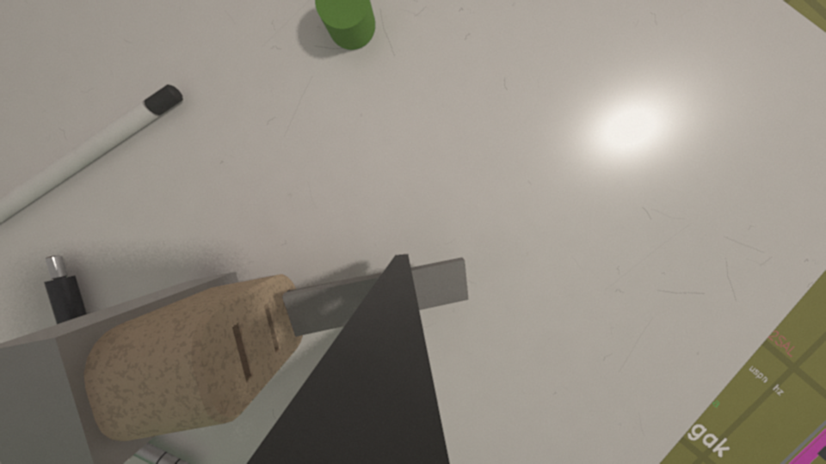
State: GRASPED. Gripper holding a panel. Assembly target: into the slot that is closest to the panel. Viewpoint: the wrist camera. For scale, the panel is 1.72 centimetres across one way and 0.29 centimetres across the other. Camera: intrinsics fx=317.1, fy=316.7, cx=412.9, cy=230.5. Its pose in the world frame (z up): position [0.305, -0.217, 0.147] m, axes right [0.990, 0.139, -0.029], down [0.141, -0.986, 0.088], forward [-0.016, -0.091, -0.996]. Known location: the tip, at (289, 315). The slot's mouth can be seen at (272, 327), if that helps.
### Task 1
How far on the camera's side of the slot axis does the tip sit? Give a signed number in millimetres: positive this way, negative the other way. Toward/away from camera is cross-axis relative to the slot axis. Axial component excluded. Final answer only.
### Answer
+2.0
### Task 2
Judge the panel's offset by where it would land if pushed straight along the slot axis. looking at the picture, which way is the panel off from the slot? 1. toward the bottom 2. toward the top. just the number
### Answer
2
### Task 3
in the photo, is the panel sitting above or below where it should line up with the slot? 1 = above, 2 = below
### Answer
1
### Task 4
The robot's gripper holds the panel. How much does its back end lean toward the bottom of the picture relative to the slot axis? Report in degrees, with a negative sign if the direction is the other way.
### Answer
-1
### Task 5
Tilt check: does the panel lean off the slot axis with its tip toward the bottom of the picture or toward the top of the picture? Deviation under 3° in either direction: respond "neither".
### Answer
neither
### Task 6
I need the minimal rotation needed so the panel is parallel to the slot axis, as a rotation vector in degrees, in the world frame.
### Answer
[3, -8, 1]
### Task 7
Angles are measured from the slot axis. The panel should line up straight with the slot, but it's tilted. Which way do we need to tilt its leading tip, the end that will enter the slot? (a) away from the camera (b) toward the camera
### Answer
a
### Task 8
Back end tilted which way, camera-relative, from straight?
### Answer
Away from the camera.
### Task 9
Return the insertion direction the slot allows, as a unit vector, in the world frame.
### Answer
[-0.94, -0.33, 0.00]
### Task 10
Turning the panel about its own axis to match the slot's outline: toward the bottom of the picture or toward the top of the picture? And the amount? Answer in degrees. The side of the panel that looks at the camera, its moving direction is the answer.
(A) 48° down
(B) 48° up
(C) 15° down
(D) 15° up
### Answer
D
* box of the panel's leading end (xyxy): [281, 292, 296, 337]
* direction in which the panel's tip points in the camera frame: [-0.98, 0.18, -0.10]
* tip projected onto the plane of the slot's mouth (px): (268, 319)
